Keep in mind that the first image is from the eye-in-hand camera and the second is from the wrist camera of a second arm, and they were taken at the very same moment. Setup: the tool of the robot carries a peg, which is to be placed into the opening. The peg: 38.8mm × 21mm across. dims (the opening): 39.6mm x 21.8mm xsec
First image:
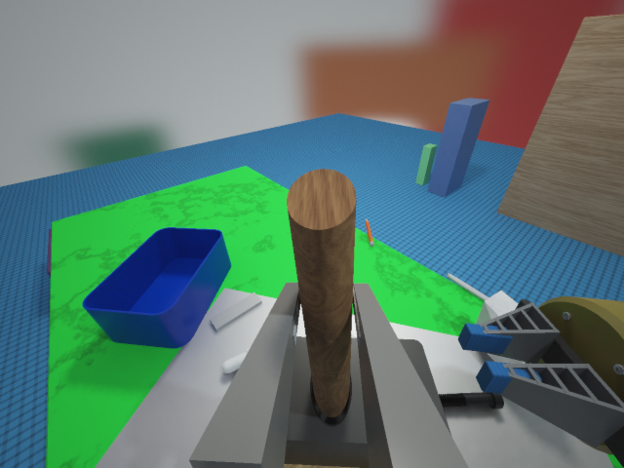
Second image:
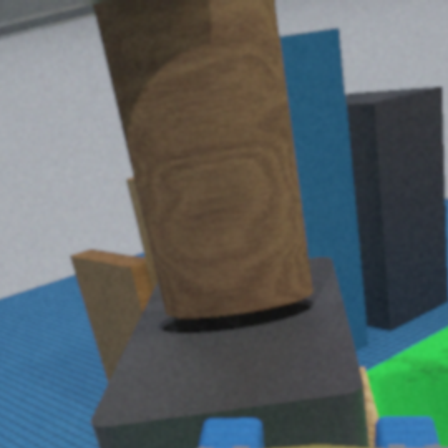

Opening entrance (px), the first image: (330, 382)
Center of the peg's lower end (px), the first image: (331, 377)
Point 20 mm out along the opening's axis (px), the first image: (331, 364)
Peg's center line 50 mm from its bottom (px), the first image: (328, 324)
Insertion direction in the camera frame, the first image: [0.03, 0.82, 0.58]
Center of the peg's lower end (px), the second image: (239, 302)
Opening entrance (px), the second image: (235, 314)
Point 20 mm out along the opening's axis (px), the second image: (221, 236)
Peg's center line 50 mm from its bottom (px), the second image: (198, 82)
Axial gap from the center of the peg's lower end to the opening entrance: 0.0032 m
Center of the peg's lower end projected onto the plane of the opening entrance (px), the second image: (241, 313)
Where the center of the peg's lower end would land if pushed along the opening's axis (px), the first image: (331, 380)
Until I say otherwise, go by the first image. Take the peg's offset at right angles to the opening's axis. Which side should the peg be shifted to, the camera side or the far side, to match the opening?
The camera side, 1.4 mm.
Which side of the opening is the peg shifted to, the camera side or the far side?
The far side, 1.4 mm.
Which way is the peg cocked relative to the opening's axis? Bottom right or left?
Right
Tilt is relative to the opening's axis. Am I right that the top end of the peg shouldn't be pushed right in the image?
No
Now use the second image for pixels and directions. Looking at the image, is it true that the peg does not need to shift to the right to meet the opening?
Yes
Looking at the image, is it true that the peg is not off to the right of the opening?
No
